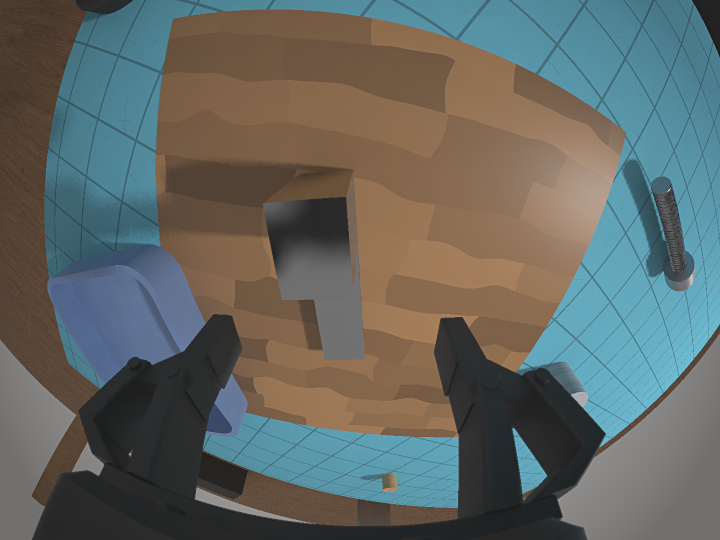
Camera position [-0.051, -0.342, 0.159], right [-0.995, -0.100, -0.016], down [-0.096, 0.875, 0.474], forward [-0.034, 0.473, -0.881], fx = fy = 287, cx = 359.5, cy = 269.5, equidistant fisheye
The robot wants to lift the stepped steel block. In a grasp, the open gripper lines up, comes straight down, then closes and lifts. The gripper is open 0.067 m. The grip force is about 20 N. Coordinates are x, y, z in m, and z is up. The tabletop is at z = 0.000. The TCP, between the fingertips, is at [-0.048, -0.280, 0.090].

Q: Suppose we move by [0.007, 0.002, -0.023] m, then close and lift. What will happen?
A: The fingers miss it, and close on air.

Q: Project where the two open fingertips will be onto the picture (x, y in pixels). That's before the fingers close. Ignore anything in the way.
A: [241, 297] and [405, 299]
